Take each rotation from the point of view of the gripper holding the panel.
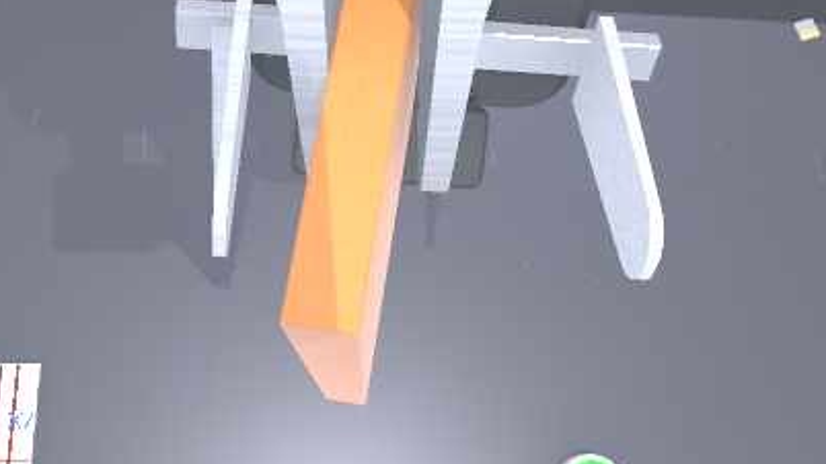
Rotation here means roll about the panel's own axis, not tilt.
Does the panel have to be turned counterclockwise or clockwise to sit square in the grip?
Counterclockwise
